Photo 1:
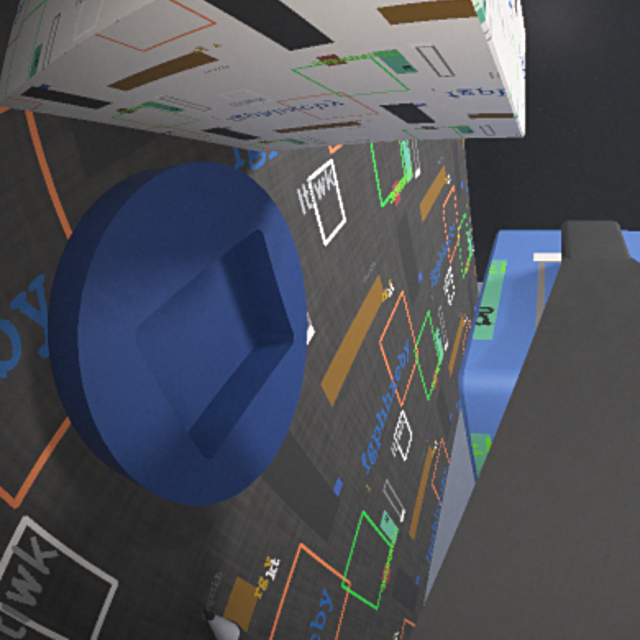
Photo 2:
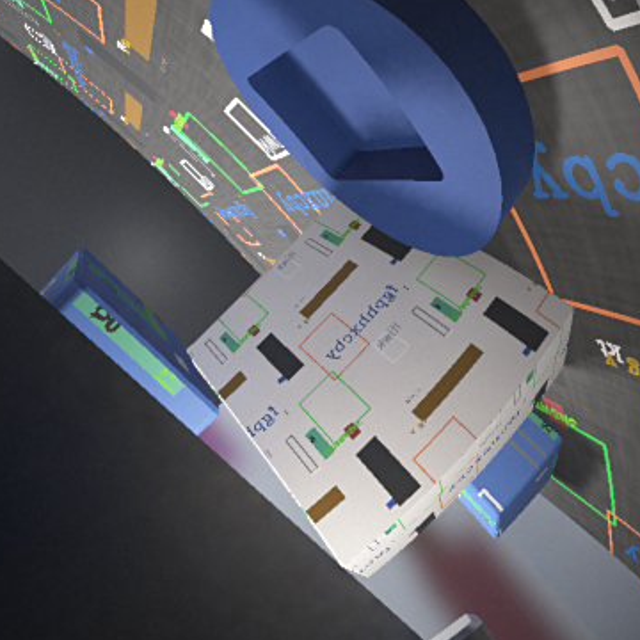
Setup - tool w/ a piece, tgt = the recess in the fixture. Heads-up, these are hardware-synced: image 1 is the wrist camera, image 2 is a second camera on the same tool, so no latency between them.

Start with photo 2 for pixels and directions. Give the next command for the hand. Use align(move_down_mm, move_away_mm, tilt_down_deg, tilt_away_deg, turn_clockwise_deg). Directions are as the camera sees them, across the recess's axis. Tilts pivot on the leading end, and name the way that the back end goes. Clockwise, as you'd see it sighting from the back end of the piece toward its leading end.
align(-0.1, 0.0, 0, 0, 0)
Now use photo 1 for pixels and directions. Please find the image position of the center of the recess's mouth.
[229, 338]
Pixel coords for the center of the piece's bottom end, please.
[488, 363]
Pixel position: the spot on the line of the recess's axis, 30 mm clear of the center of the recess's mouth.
[319, 350]
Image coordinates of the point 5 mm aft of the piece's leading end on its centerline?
[511, 364]
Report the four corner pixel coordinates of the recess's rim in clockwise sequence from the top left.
[130, 332], [261, 226], [296, 340], [209, 464]
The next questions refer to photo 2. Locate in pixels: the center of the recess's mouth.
[334, 118]
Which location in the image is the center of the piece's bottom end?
[141, 314]
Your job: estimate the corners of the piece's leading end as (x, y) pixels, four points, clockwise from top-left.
[84, 247], [177, 335], [221, 412], [80, 279]
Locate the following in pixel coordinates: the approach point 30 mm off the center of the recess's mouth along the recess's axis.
[260, 194]
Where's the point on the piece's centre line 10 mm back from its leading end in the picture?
[113, 343]
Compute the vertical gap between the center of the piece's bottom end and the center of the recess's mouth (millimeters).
71.6
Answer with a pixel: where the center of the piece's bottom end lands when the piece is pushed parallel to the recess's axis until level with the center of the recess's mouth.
[334, 118]
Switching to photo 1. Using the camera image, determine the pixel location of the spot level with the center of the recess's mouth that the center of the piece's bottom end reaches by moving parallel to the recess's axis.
[229, 338]
